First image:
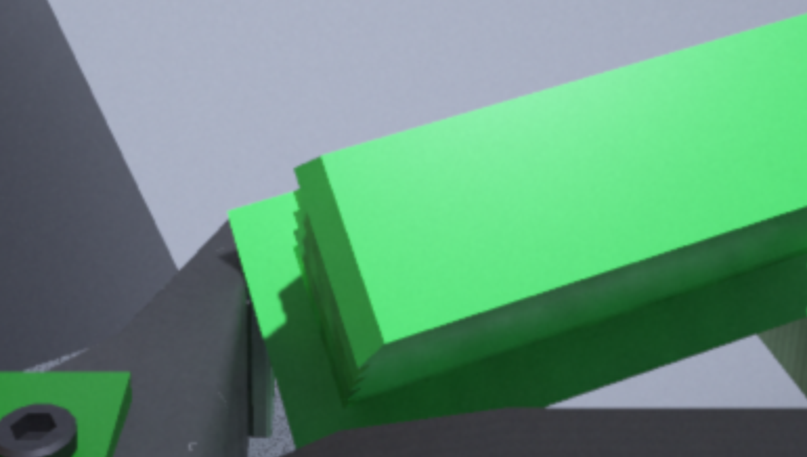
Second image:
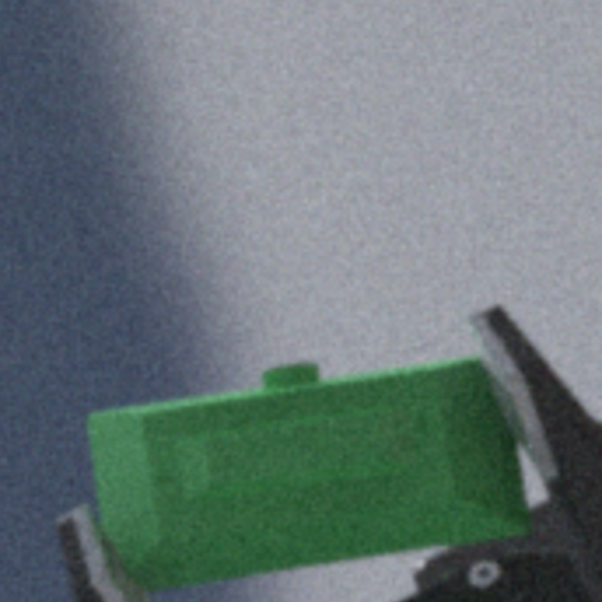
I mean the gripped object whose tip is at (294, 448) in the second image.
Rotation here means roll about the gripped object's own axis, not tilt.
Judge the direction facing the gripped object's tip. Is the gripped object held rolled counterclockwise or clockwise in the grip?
Clockwise
